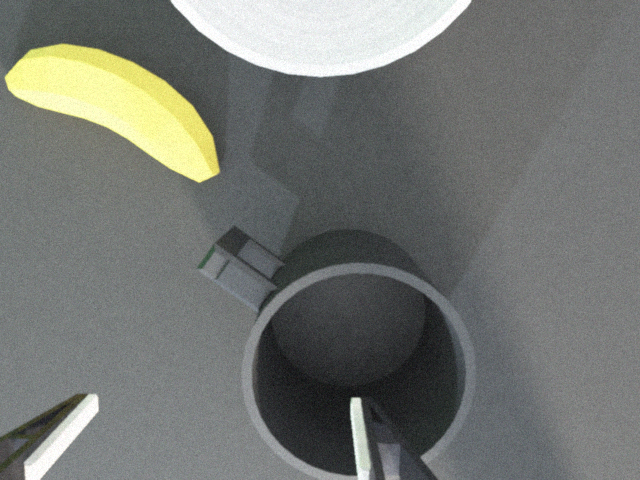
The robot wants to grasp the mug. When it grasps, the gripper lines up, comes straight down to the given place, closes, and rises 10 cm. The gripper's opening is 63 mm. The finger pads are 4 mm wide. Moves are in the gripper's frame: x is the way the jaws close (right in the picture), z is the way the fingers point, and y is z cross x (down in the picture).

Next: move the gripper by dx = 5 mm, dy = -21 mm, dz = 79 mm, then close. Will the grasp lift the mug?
No
